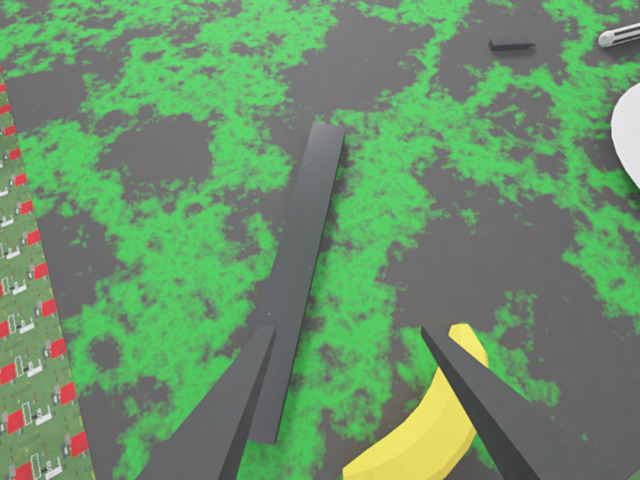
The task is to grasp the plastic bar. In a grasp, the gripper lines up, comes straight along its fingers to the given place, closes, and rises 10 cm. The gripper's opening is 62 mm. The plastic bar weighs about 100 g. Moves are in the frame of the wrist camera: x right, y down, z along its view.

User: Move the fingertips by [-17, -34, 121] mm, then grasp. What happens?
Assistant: It's held firmly, and lifts cleanly.
